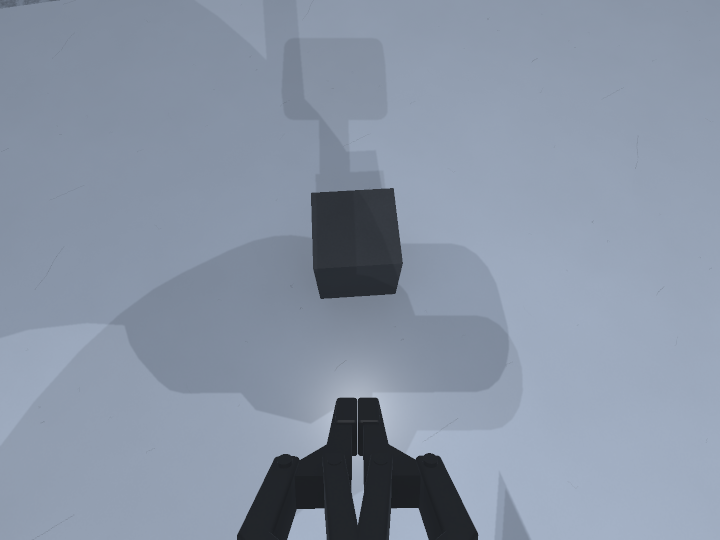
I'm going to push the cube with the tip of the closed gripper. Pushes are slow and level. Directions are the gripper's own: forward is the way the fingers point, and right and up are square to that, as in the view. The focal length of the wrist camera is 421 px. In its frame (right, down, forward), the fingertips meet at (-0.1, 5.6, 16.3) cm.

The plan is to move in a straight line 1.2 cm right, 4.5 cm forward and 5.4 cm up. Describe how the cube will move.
It slides, and turns counterclockwise by about 20° (seen from above).

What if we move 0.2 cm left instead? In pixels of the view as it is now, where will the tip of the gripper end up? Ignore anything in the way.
(352, 414)

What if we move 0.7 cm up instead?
(357, 398)
